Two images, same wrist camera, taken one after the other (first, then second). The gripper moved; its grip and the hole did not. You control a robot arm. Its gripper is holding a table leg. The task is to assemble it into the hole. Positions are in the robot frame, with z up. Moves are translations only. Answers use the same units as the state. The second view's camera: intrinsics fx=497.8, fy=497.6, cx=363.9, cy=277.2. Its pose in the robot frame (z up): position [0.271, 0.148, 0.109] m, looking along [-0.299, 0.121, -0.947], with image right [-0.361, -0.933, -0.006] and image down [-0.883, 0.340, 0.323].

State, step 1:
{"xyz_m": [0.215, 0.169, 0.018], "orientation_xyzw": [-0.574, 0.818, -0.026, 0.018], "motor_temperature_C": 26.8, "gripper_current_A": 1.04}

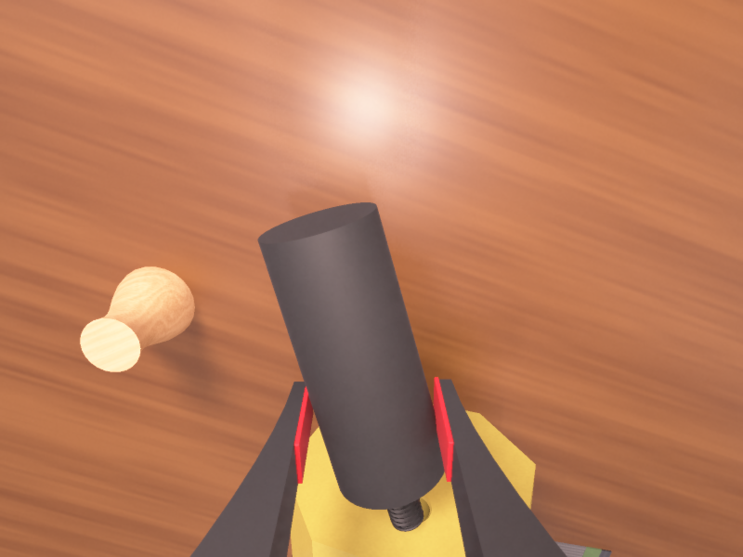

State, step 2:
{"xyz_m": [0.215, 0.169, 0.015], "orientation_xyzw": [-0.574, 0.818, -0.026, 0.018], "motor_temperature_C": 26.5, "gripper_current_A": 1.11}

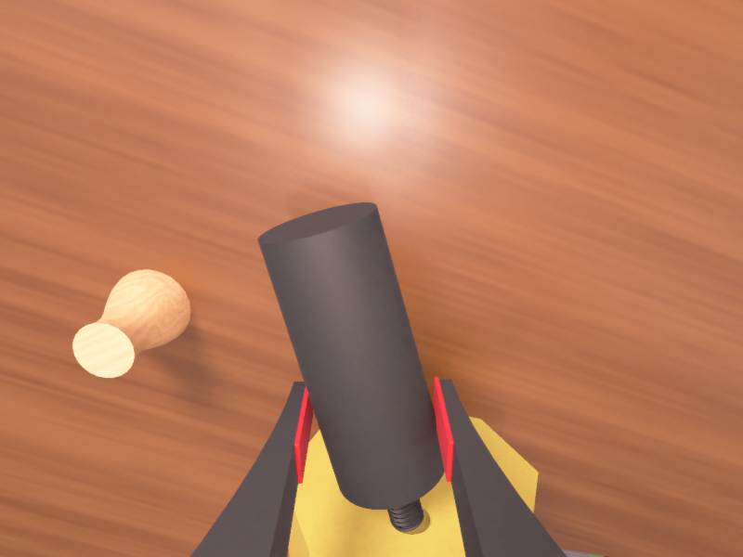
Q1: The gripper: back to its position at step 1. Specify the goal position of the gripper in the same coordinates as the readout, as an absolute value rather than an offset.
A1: [0.215, 0.169, 0.018]
